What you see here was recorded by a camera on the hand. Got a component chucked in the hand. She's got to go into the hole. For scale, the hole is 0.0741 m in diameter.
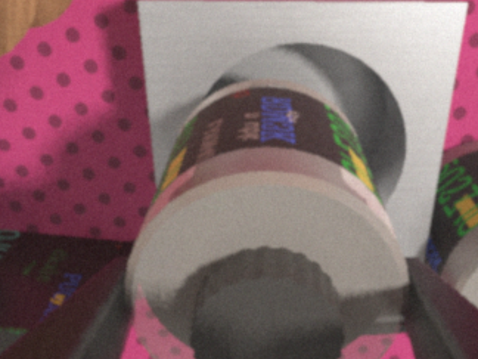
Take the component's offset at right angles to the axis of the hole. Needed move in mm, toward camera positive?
5.3 mm
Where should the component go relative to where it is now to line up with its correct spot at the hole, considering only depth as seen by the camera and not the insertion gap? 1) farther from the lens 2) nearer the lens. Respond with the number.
2
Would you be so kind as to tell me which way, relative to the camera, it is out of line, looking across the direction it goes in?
Away from the camera
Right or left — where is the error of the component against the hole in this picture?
Left
